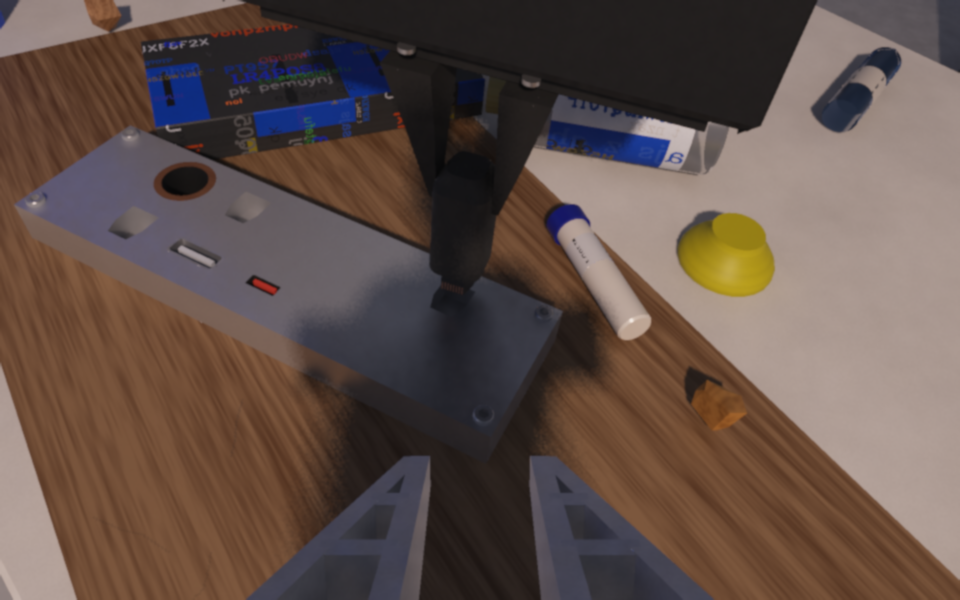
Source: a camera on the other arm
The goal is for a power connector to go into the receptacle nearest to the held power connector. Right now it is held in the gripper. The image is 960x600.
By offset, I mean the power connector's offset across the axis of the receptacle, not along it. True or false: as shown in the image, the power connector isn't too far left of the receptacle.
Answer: True

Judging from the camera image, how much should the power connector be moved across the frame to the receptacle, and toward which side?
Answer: 2 mm toward the left

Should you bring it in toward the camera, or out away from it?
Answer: In toward the camera

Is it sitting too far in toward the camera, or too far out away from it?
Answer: Too far out away from it

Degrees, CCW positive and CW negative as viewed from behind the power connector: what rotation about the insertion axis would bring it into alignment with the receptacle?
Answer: -8°
